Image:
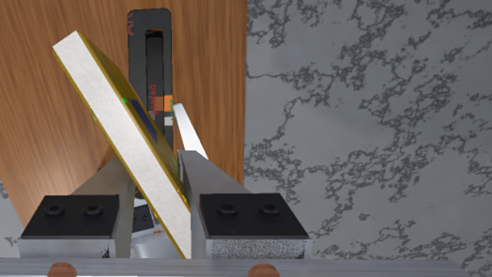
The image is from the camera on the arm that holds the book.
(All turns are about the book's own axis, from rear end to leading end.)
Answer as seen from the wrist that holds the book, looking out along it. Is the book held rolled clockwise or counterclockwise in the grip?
counterclockwise
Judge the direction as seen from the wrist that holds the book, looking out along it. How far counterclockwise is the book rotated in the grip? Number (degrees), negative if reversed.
+30.5
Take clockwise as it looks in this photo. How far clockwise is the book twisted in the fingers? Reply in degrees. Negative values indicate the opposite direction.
-30.5
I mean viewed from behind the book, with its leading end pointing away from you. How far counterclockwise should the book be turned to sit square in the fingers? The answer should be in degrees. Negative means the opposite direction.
-30.5
